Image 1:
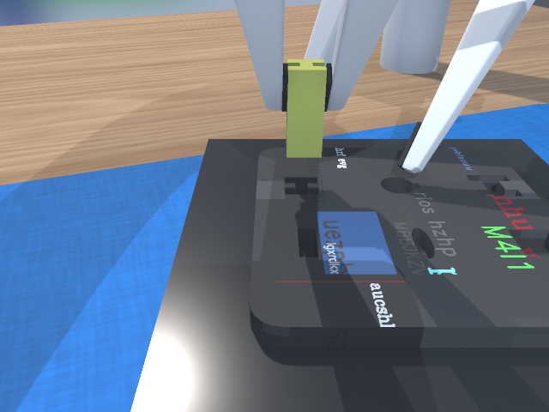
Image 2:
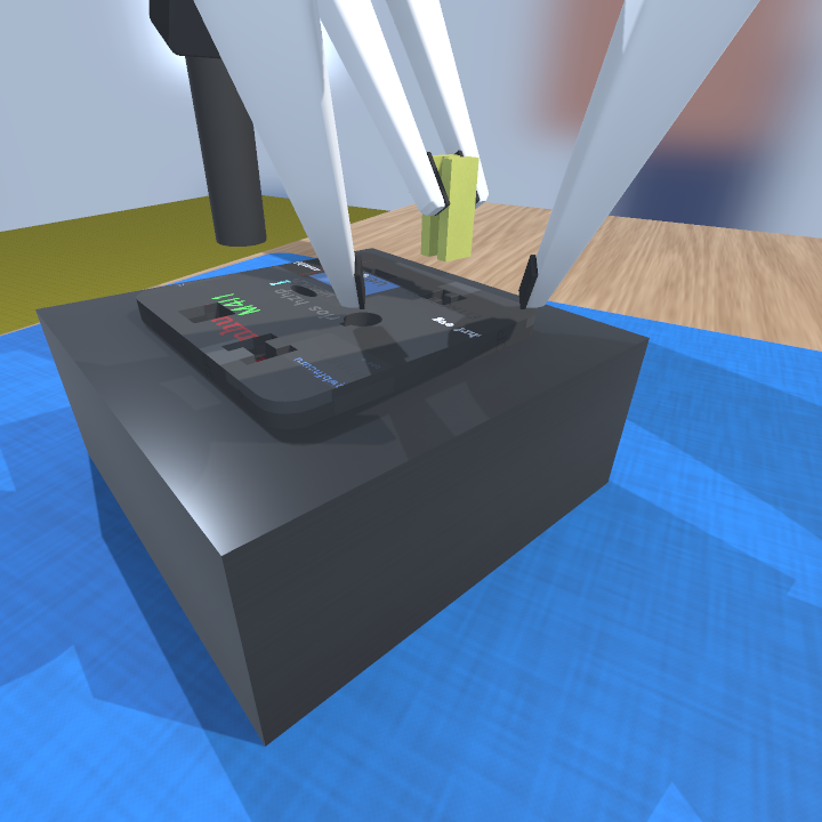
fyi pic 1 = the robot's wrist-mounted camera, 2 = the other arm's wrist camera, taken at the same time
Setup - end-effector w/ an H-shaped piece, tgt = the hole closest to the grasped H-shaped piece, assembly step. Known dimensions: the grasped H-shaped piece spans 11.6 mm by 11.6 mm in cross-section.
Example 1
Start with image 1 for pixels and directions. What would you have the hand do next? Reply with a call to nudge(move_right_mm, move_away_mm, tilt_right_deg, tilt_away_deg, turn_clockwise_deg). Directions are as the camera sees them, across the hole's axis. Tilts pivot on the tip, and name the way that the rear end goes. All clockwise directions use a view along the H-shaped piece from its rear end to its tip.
nudge(0.0, 0.0, 0, 0, 0)
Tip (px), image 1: (303, 149)
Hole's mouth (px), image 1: (301, 185)
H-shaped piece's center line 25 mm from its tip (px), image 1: (305, 77)
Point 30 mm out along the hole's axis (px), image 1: (304, 105)
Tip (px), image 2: (445, 255)
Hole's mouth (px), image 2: (443, 296)
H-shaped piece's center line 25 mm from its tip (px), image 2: (450, 171)
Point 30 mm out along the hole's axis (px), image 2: (448, 203)
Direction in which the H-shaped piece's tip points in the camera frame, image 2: [-0.02, 0.85, 0.52]
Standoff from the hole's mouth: 14.0 mm
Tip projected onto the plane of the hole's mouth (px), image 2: (443, 296)
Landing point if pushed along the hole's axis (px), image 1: (301, 185)
